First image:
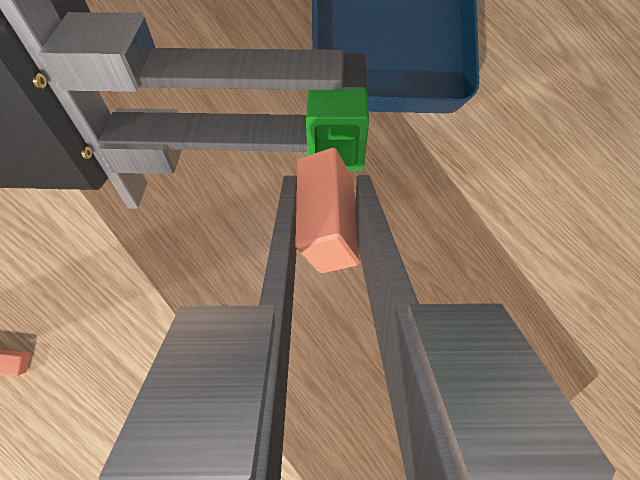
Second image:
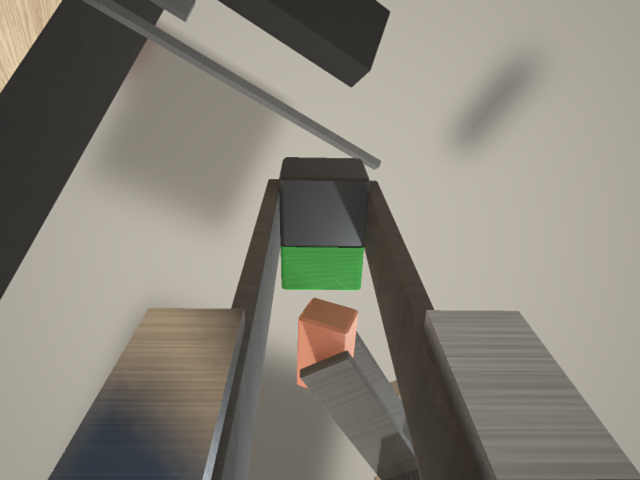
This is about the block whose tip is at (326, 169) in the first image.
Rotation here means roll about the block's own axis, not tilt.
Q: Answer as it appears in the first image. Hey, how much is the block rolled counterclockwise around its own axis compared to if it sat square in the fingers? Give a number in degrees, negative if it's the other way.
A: 25
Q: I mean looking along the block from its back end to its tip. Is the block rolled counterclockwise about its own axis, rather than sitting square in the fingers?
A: Yes
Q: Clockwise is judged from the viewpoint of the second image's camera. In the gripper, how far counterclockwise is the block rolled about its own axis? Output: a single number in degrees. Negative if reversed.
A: -25
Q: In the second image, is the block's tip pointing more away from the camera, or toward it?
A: Toward
